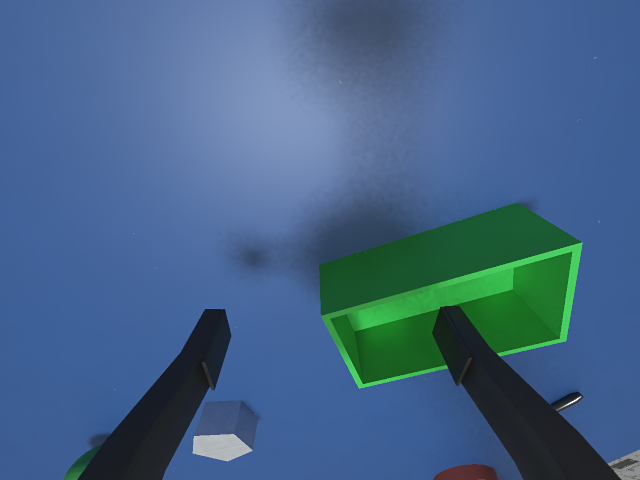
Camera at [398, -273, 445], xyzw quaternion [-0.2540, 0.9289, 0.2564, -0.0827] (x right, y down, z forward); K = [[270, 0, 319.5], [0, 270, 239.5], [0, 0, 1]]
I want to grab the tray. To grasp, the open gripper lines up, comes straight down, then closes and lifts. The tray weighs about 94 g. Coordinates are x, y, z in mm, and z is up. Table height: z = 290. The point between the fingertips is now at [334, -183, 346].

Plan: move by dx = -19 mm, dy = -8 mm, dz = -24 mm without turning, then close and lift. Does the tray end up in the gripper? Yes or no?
Yes
